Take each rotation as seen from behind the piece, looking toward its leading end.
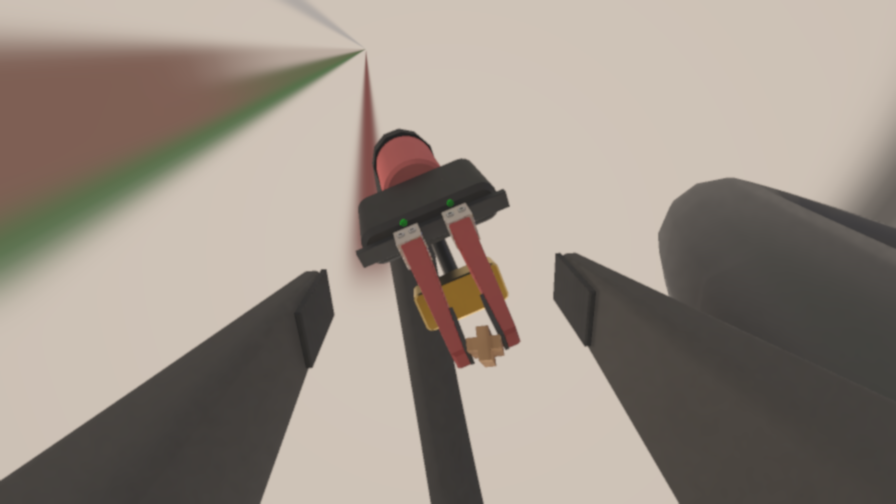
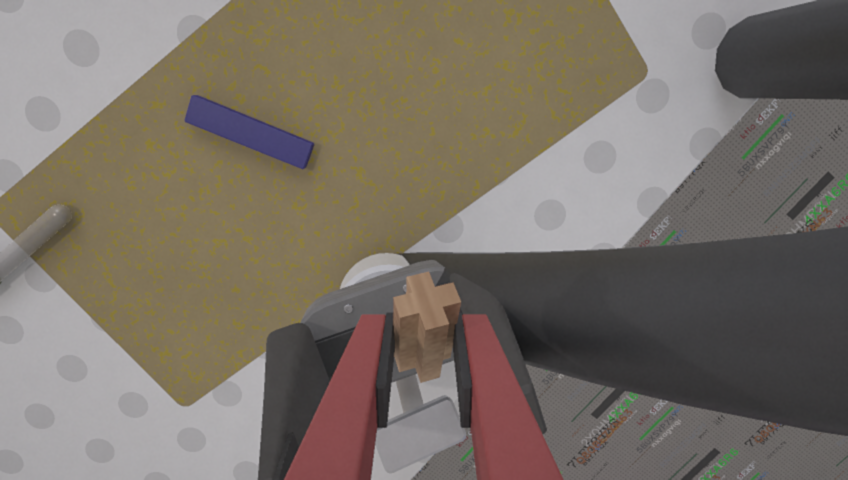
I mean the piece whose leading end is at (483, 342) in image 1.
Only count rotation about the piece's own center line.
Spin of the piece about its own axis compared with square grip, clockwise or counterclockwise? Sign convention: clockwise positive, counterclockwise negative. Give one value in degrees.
-17.6

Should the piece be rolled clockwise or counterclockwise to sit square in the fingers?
Clockwise
